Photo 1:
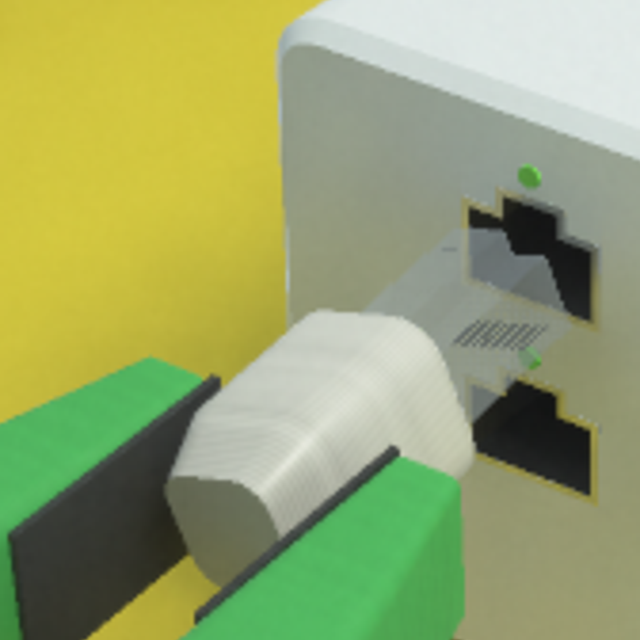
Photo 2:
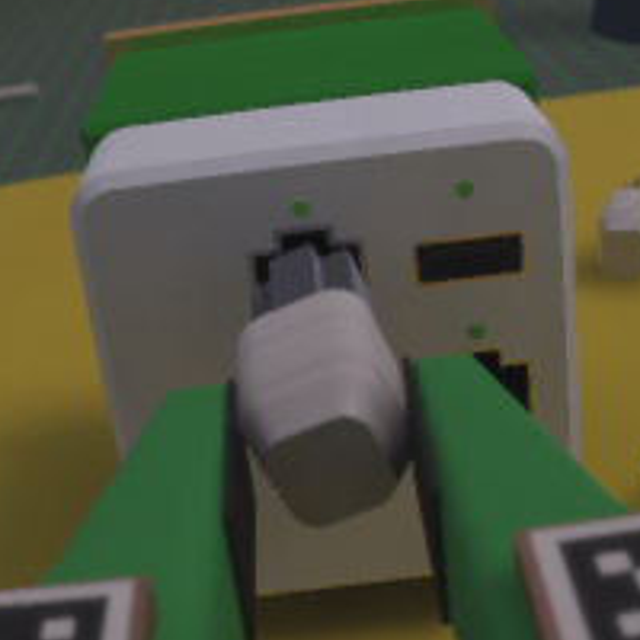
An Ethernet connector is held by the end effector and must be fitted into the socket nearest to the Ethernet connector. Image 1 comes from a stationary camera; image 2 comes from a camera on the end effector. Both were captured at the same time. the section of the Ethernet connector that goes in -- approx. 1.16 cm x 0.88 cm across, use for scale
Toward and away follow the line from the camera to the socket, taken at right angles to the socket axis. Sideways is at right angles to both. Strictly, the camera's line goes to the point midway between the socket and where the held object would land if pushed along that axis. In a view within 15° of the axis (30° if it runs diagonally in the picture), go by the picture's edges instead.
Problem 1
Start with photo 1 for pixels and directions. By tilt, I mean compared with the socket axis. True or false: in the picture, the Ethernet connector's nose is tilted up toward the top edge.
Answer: True

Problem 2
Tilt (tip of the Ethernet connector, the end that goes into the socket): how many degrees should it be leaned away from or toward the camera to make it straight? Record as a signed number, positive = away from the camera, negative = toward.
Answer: 3°

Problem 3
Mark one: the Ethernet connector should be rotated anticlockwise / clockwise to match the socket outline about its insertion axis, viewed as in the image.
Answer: clockwise
